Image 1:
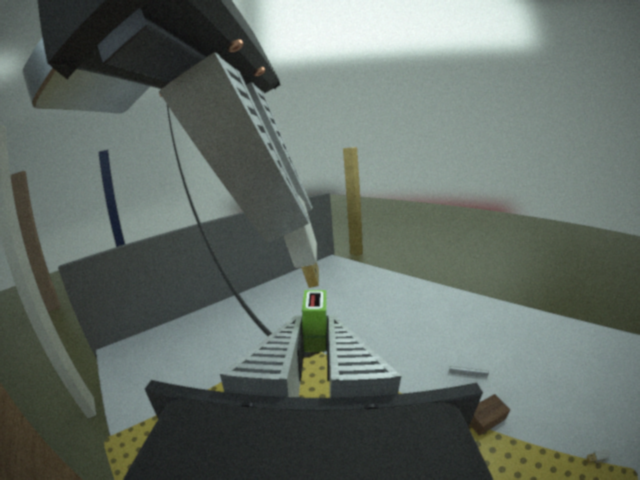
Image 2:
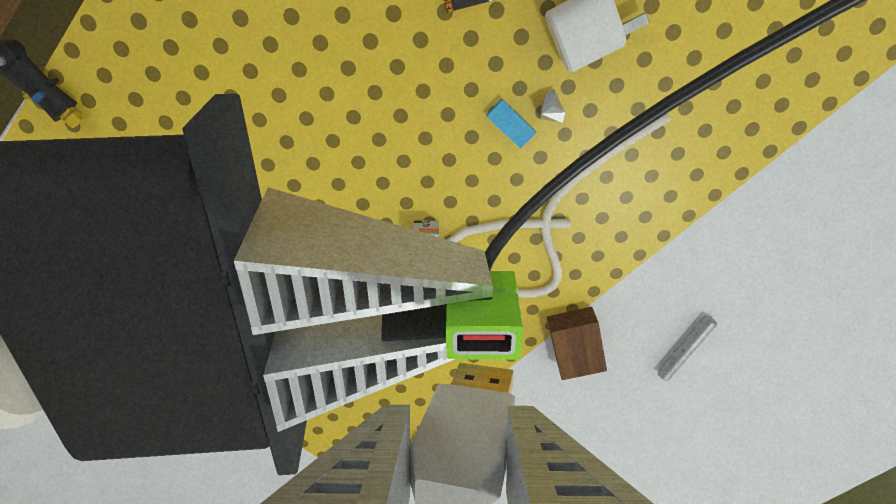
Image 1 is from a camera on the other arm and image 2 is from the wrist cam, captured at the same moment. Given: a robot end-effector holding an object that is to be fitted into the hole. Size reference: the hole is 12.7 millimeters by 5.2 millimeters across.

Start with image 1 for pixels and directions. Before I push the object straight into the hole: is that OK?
Not yet. Swing the object's rear end 13.6 degrees to the right and 11.8 degrees away from the viewer, pivoting on its tip. Then guide it straight in.
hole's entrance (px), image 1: (314, 299)
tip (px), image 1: (314, 278)
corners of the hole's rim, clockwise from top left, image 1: (309, 292), (320, 292), (320, 307), (307, 307)
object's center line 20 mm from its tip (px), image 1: (300, 238)
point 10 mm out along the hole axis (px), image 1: (314, 279)
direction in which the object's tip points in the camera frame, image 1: [0.24, 0.83, 0.50]
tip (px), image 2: (485, 374)
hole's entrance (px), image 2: (484, 343)
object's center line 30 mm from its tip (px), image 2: (456, 466)
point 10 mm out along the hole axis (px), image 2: (485, 373)
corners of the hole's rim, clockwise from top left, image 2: (456, 334), (512, 334), (510, 351), (456, 351)
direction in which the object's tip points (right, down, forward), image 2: [0.23, -0.31, 0.92]
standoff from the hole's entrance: 10.3 mm
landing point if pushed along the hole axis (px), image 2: (484, 342)
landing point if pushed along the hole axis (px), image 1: (314, 299)
